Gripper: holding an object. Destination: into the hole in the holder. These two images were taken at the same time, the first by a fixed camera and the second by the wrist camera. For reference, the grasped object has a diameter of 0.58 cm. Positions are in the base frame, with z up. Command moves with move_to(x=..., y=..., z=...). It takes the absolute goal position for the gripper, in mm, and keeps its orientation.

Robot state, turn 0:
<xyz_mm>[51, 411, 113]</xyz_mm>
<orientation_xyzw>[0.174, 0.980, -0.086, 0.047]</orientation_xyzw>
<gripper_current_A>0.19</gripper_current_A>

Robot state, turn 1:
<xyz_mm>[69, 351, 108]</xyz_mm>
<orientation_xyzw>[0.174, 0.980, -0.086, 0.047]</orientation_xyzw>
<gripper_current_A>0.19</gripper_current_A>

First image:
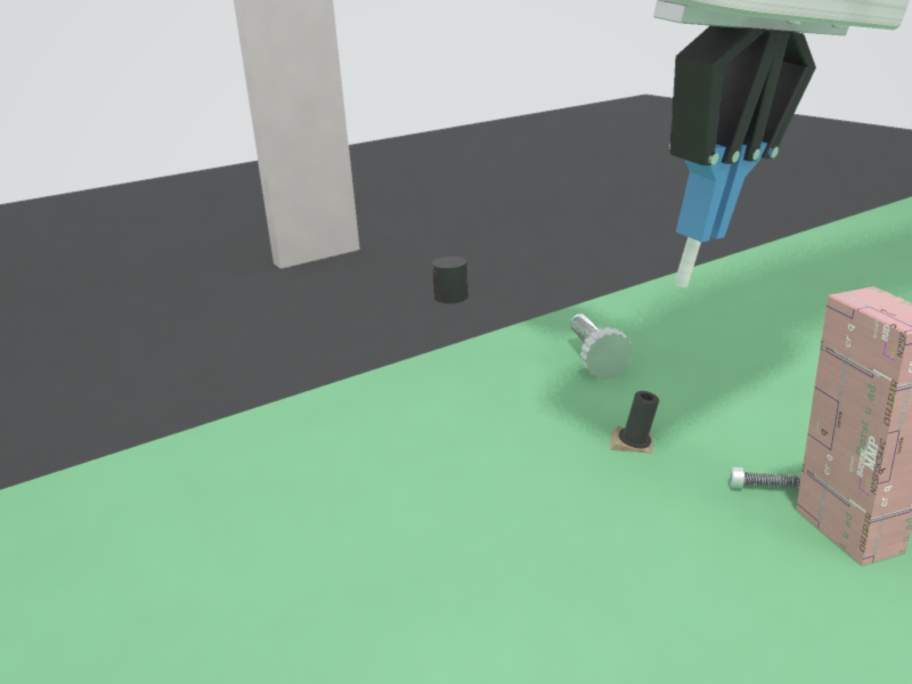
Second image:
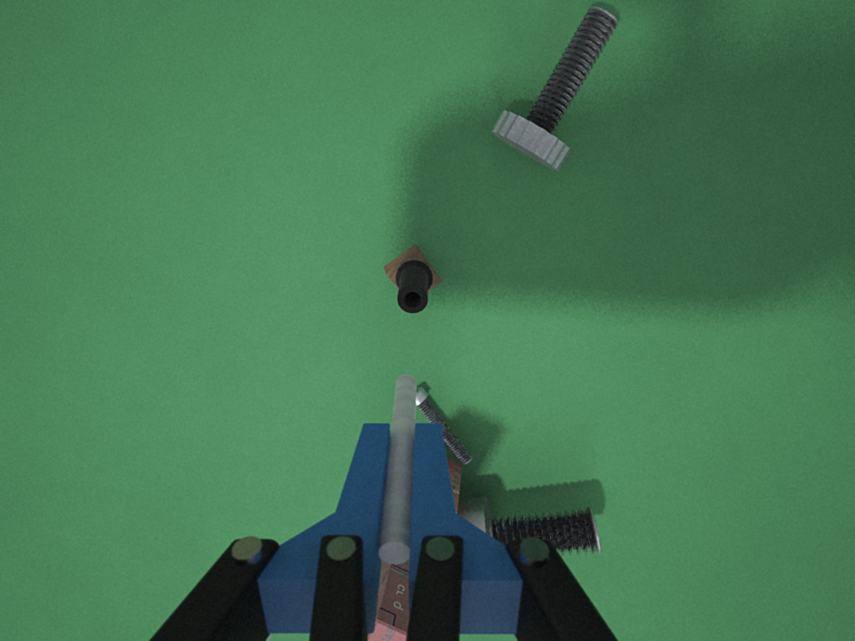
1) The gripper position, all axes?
[69, 351, 108]

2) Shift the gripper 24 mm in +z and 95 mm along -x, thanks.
move_to(x=-26, y=351, z=132)
